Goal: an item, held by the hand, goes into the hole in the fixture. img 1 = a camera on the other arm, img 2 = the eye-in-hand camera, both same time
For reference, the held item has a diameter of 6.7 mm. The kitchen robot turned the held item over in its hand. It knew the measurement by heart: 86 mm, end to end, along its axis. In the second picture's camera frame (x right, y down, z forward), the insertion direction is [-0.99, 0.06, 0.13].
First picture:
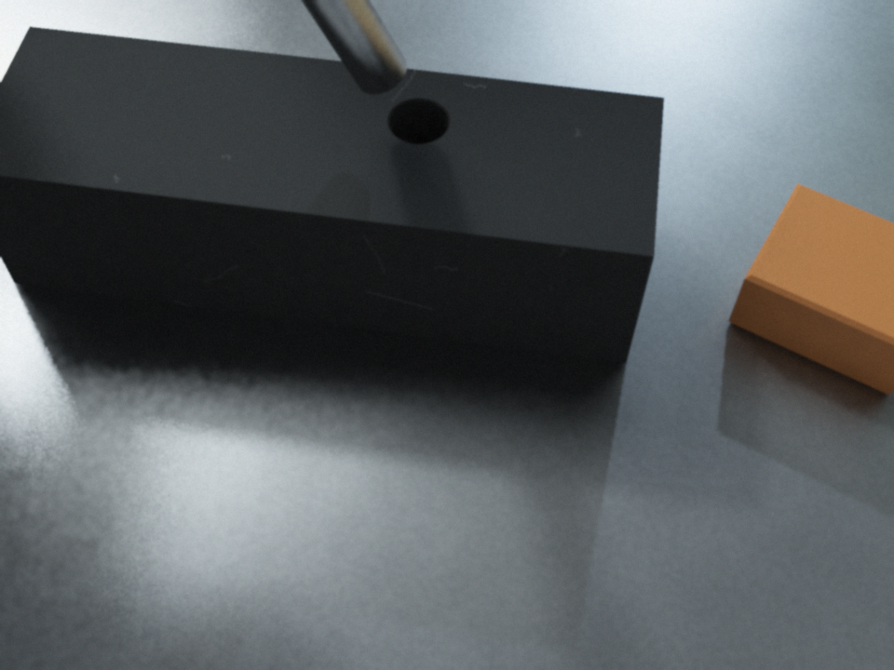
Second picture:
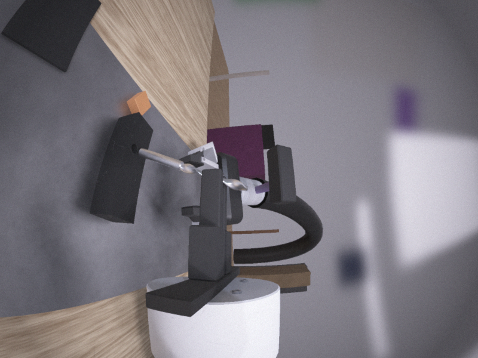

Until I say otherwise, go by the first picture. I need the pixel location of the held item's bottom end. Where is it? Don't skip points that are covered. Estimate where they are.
(384, 76)

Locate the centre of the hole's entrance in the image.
(418, 120)

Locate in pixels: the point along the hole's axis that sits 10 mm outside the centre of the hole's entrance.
(417, 62)

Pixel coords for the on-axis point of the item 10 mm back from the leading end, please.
(349, 21)

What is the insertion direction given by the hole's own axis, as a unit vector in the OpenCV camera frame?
[-0.01, 0.55, 0.83]

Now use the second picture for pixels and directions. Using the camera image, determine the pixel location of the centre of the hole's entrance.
(134, 148)

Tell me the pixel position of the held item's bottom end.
(140, 152)

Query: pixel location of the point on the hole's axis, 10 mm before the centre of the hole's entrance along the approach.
(144, 146)

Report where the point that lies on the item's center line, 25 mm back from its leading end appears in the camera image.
(166, 160)

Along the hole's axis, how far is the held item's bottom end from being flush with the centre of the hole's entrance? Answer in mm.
7 mm

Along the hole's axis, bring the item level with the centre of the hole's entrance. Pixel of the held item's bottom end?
(133, 153)

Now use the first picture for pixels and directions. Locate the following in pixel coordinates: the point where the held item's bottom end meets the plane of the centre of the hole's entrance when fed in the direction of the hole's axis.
(386, 118)

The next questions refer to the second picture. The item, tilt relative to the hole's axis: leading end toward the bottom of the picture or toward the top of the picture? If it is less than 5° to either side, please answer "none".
up

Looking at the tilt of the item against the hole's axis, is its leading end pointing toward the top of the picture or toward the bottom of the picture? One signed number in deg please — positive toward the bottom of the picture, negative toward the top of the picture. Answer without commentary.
-21.0

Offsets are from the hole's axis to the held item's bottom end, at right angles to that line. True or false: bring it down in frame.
False

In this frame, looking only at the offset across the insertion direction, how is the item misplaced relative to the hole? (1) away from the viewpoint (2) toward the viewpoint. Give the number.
2

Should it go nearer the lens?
No

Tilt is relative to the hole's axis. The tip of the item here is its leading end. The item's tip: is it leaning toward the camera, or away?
away

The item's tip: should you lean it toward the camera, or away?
toward

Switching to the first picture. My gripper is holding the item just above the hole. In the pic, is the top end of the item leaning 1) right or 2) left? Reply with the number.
2

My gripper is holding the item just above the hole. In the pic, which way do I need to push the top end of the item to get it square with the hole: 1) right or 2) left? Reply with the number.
1

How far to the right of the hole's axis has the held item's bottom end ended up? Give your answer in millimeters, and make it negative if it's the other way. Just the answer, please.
-4
